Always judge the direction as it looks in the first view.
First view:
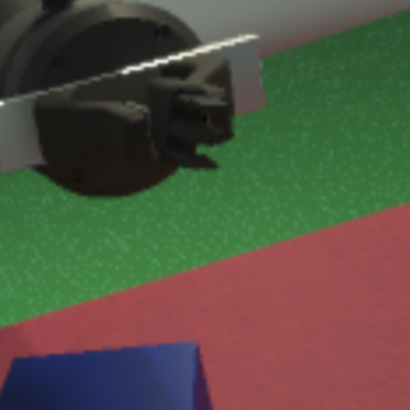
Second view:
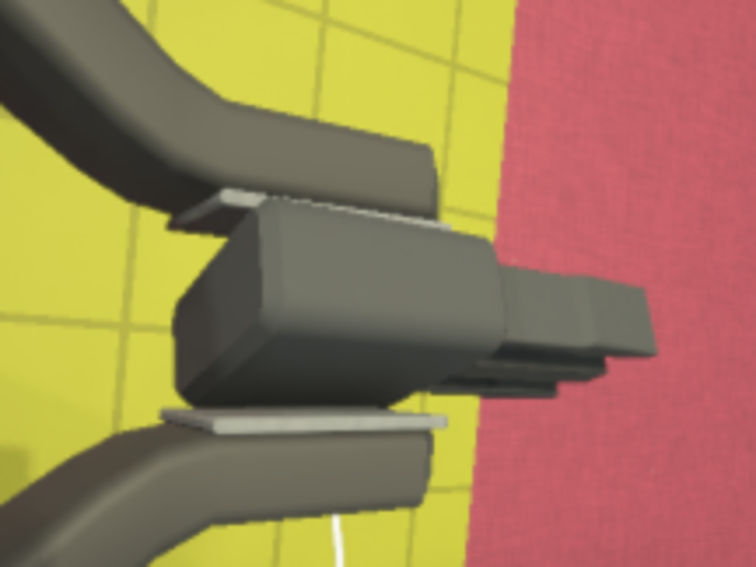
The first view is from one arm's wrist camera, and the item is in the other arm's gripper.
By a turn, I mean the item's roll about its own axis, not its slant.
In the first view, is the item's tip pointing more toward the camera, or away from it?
Toward
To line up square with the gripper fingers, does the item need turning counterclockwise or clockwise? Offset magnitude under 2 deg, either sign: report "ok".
Counterclockwise
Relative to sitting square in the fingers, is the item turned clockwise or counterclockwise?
Clockwise
